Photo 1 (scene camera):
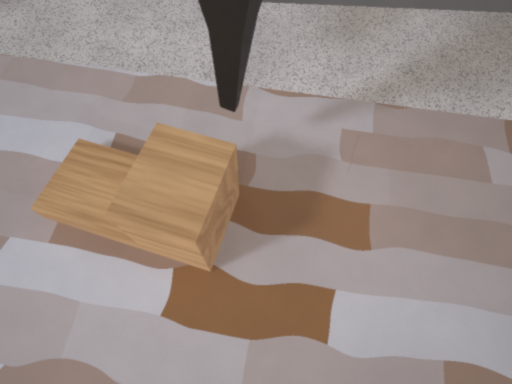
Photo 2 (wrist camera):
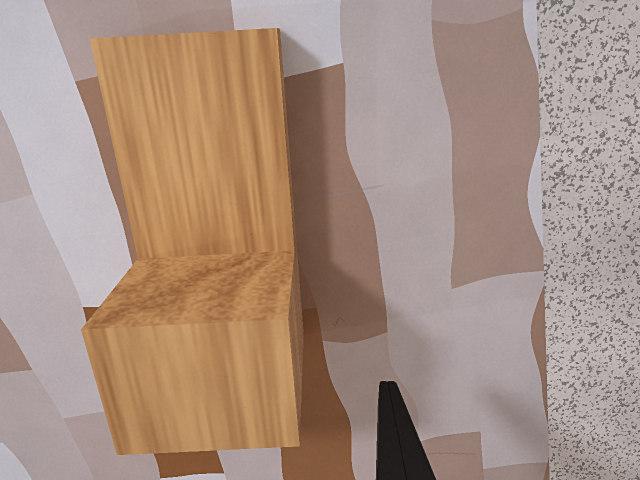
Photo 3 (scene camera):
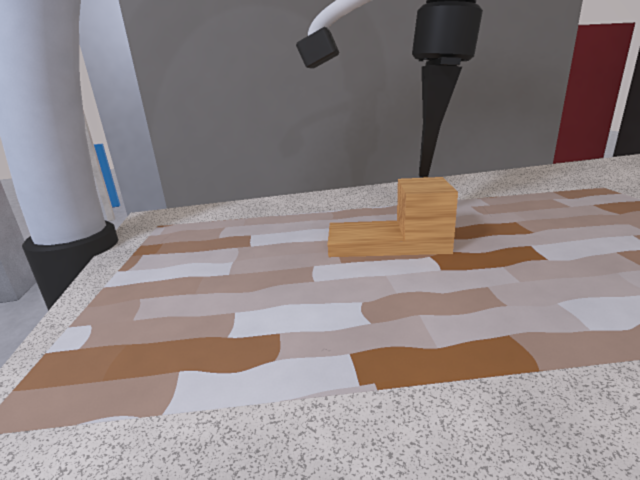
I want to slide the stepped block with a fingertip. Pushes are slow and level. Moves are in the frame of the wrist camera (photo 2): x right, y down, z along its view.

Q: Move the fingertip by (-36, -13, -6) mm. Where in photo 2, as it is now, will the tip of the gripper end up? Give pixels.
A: (268, 352)

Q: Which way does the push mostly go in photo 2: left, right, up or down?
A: left

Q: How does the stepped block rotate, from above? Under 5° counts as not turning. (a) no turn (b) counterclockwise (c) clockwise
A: a

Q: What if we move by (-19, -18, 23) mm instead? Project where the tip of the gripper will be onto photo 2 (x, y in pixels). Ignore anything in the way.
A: (325, 320)

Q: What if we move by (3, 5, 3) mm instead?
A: (393, 403)

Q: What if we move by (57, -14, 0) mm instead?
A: (569, 344)

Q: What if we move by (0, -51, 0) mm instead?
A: (386, 226)
